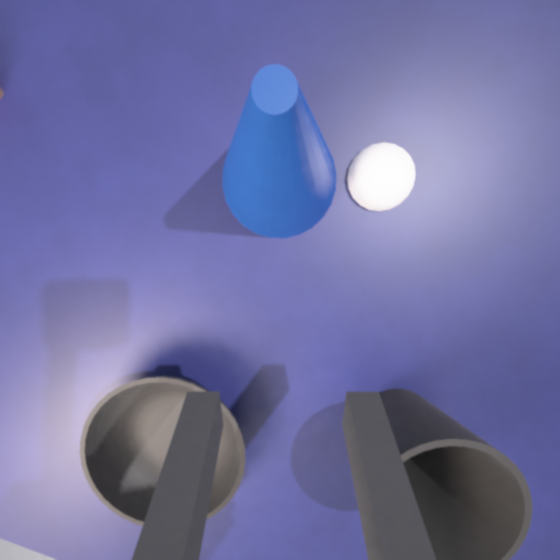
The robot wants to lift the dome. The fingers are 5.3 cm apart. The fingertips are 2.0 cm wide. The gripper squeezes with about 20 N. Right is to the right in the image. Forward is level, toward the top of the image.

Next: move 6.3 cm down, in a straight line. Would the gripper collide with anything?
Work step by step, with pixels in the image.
Path of the gripper's tip: (282, 407) to (282, 354)
Height above the table: 7.9 cm to 1.6 cm
Nothing is in the way.
Answer: No.

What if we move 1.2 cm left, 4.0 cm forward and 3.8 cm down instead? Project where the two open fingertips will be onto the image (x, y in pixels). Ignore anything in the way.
(210, 300) and (309, 300)

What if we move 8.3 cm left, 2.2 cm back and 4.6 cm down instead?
(96, 401) and (186, 400)

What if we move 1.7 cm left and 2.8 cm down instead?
(198, 379) and (300, 378)

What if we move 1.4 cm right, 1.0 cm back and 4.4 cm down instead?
(260, 382) and (353, 382)
